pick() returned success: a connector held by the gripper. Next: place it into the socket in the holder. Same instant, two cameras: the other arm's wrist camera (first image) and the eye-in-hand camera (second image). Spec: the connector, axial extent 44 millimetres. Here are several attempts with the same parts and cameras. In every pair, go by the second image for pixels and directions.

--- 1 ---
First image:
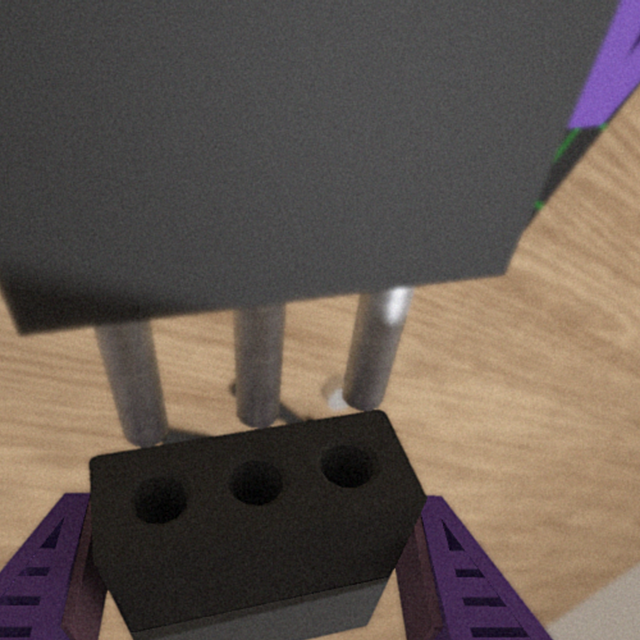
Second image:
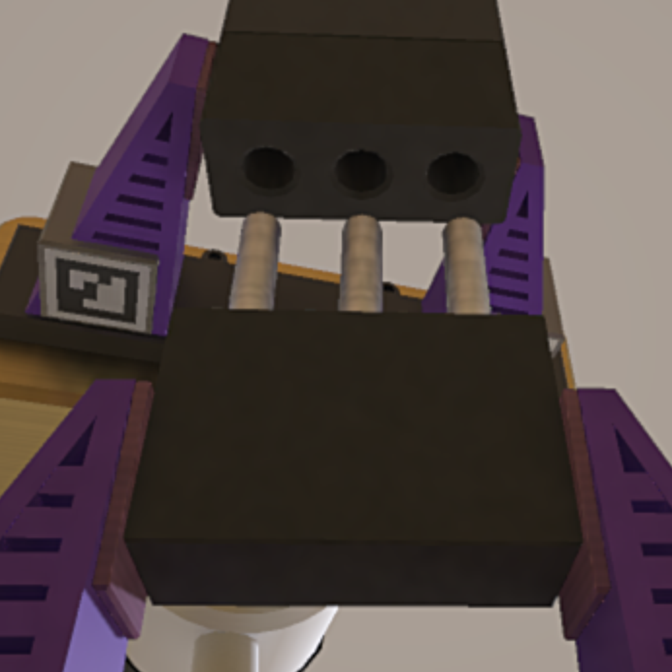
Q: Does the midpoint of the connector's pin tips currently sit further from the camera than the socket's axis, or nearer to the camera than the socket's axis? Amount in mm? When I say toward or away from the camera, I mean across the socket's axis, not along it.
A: Nearer, 0.8 mm

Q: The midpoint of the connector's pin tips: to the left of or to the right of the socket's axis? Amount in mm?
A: Right, 0.3 mm

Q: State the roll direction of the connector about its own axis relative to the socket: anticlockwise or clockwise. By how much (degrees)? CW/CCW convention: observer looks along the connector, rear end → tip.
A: 0.0°

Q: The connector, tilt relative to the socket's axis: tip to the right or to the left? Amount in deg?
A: 0.0°
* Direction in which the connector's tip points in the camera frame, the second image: [-0.02, -0.76, 0.65]

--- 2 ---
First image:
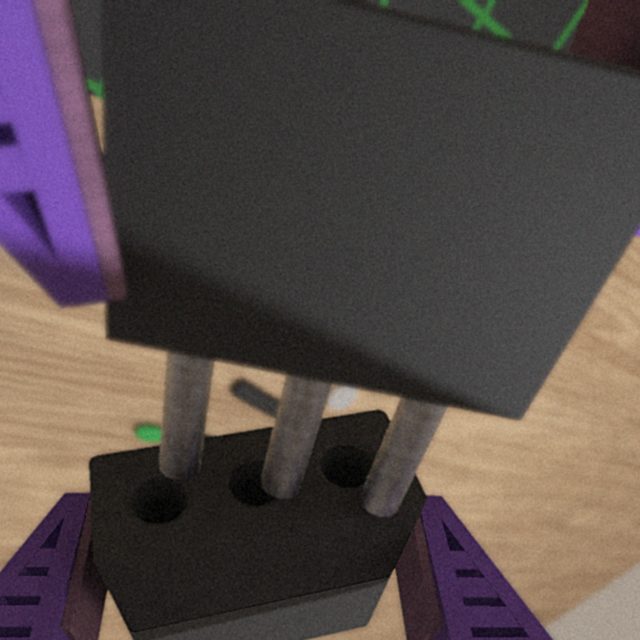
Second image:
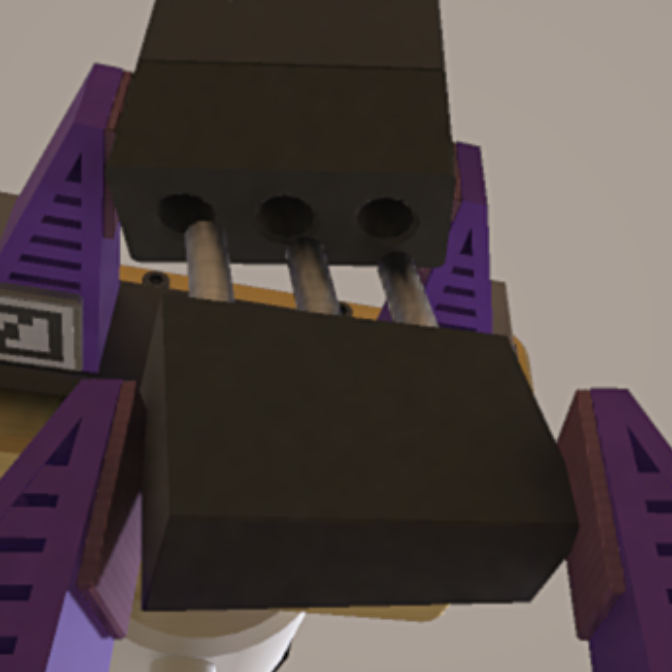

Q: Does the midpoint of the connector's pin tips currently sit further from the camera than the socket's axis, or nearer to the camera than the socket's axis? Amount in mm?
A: Further, 2.7 mm

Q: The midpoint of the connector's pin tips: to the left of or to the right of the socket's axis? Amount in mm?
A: Right, 2.6 mm

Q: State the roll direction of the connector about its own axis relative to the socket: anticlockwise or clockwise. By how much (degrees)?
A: Clockwise, 18.6°

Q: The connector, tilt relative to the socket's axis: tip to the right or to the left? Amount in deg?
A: Left, 10.3°
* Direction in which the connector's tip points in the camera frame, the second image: [-0.22, -0.67, 0.70]

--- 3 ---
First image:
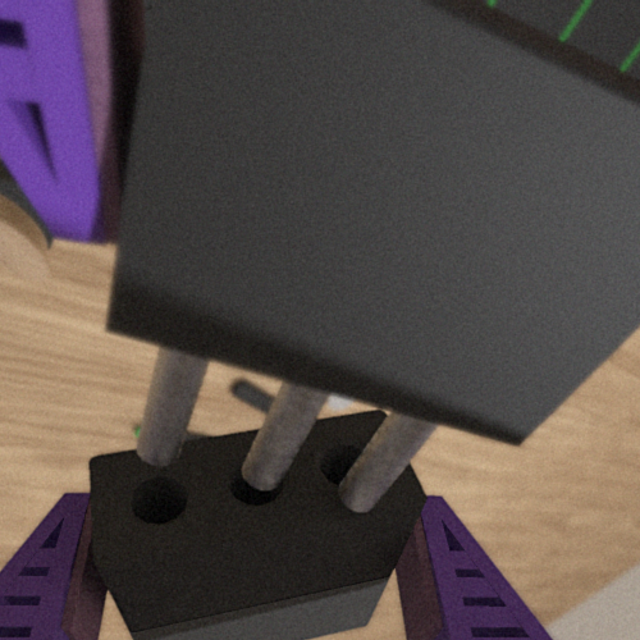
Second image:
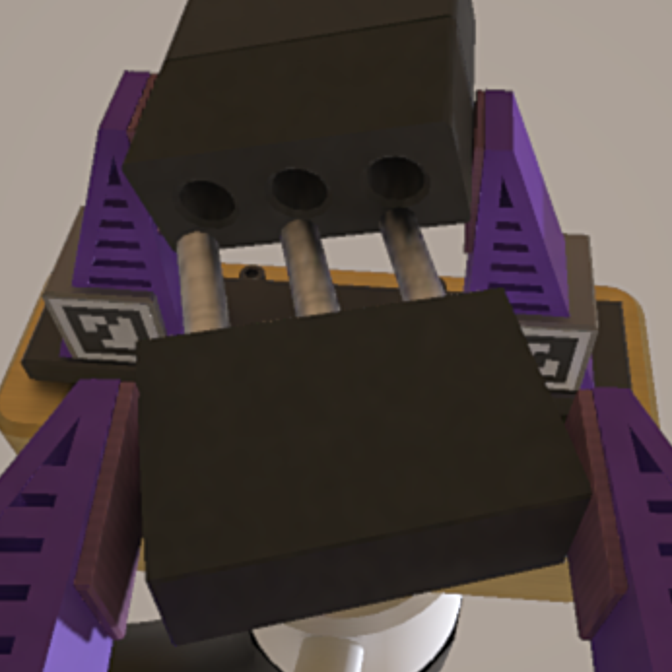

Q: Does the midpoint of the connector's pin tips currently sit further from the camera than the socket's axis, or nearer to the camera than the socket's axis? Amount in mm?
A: Further, 2.1 mm

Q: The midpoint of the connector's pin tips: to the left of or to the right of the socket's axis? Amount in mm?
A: Right, 1.1 mm

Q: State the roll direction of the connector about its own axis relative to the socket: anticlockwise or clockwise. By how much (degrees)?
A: Clockwise, 15.4°

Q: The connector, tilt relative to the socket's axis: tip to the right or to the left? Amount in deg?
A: Left, 16.0°
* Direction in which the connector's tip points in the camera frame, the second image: [-0.23, -0.74, 0.63]

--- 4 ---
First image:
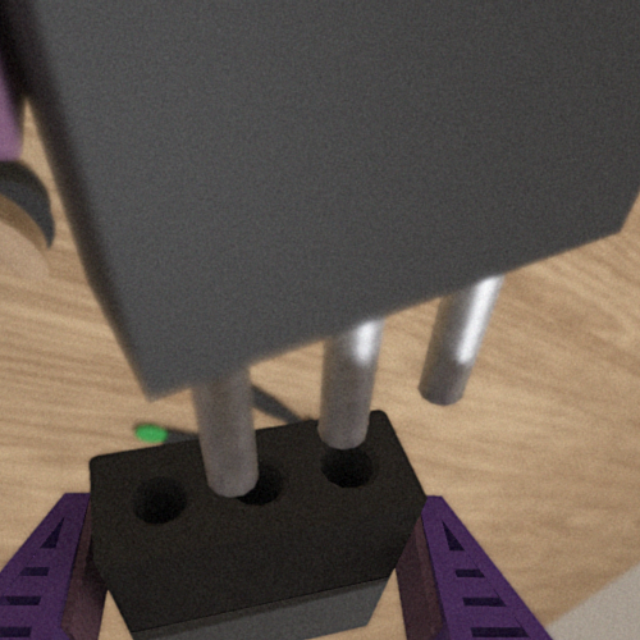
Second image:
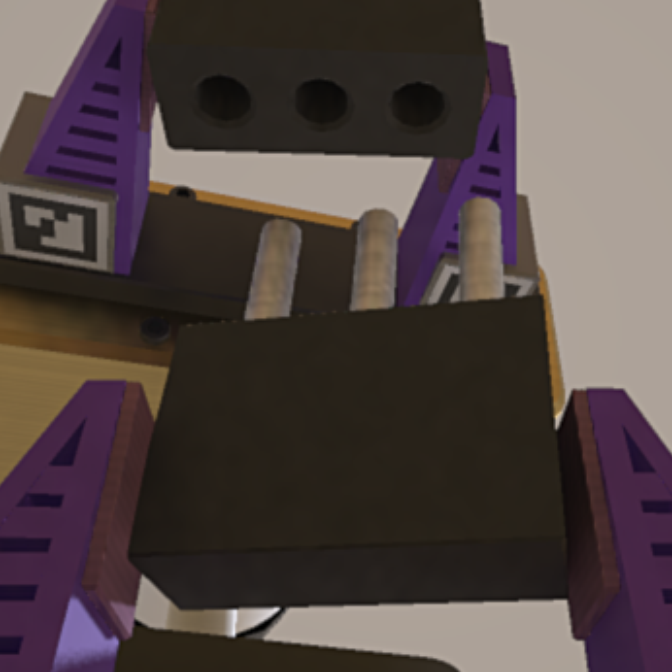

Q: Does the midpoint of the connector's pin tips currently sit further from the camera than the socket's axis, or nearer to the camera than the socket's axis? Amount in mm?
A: Further, 5.6 mm

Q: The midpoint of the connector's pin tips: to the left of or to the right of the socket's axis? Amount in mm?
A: Right, 7.5 mm

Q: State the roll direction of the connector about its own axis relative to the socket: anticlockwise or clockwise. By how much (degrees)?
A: Anticlockwise, 13.1°

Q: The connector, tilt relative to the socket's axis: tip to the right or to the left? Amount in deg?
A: Right, 3.1°
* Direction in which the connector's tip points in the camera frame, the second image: [0.04, -0.78, 0.62]

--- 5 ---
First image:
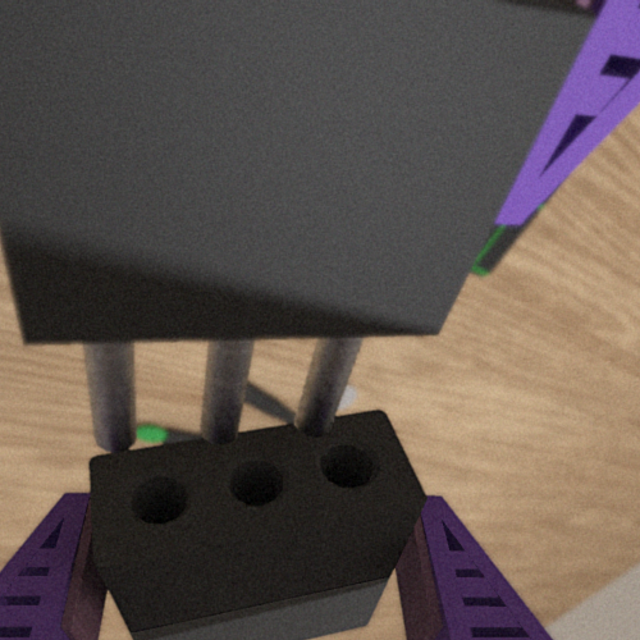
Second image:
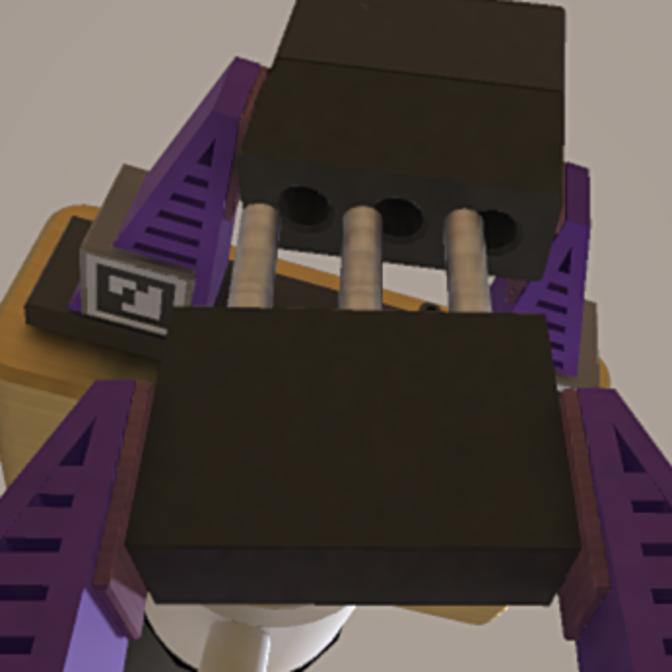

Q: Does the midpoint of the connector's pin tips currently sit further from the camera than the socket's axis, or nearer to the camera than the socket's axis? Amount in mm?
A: Nearer, 4.1 mm

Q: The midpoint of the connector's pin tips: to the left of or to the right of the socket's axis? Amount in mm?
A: Left, 4.1 mm

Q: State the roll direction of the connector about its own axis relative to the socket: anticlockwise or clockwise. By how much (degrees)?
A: 0.0°

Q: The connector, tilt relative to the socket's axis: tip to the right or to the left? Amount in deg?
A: Left, 8.0°
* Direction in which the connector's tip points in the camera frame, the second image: [-0.01, -0.79, 0.62]

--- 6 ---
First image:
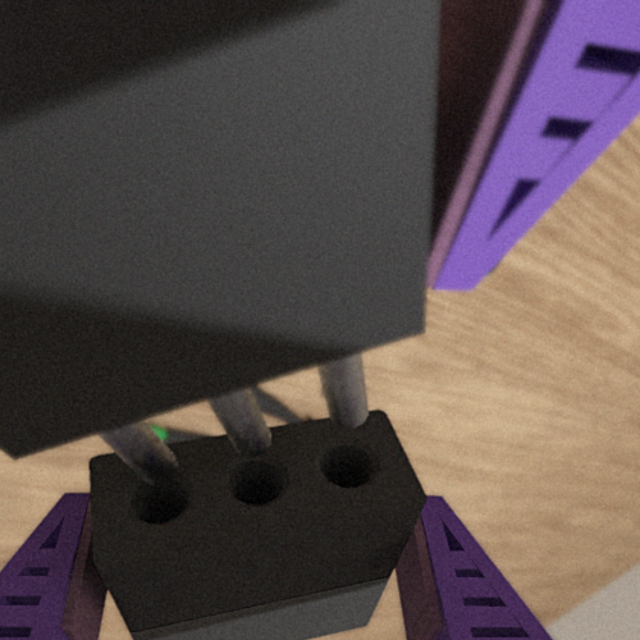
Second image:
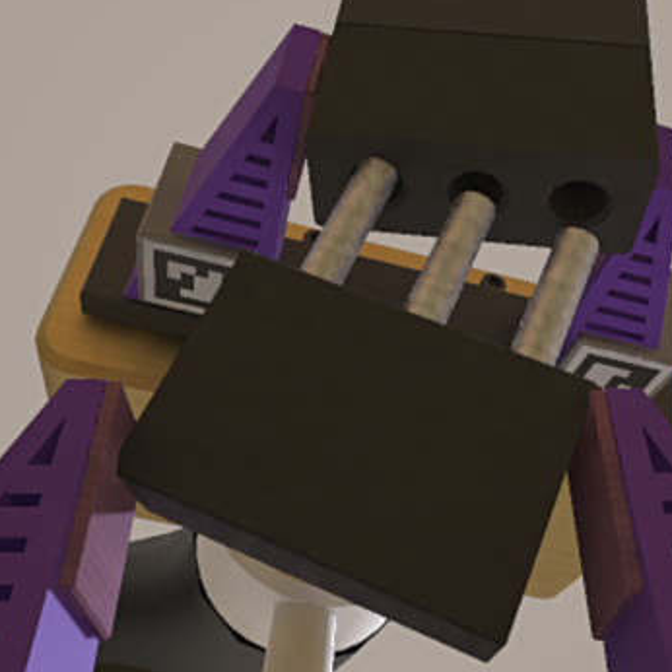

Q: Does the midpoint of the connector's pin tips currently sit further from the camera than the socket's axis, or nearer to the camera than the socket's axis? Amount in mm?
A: Nearer, 2.8 mm

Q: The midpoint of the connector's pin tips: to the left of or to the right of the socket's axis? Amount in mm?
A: Right, 0.2 mm

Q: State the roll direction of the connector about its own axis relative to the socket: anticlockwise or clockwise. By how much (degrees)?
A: Clockwise, 2.5°

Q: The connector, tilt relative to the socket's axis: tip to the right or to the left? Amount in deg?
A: Right, 16.4°
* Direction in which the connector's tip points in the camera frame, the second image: [0.39, -0.81, 0.43]
